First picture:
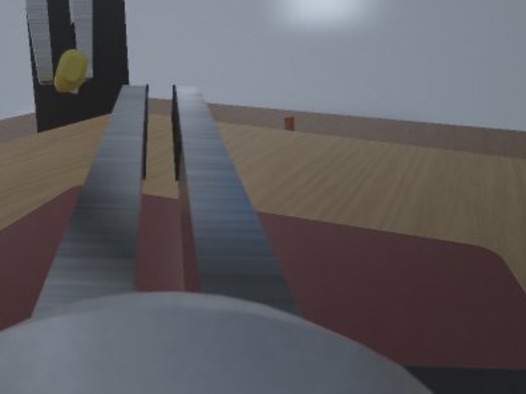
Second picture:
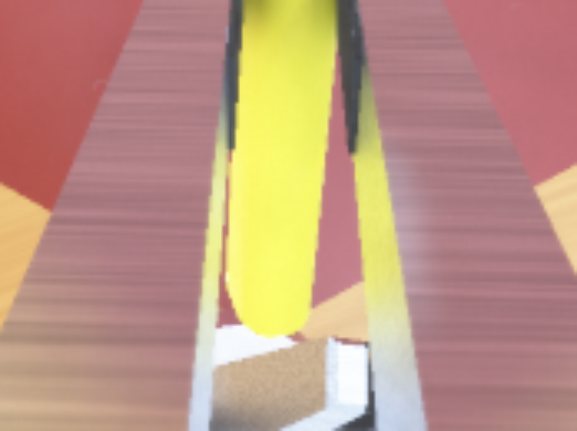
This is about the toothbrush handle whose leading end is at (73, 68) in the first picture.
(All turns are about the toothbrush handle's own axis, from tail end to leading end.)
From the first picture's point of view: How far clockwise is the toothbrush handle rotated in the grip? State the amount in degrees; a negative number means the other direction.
19

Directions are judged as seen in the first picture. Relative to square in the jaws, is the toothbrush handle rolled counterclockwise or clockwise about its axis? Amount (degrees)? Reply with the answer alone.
19° clockwise

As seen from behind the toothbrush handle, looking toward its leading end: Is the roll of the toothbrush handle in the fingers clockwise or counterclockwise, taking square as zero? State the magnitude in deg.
19° counterclockwise

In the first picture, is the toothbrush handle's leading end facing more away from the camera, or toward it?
toward

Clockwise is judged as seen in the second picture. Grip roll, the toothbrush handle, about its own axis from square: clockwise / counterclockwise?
counterclockwise
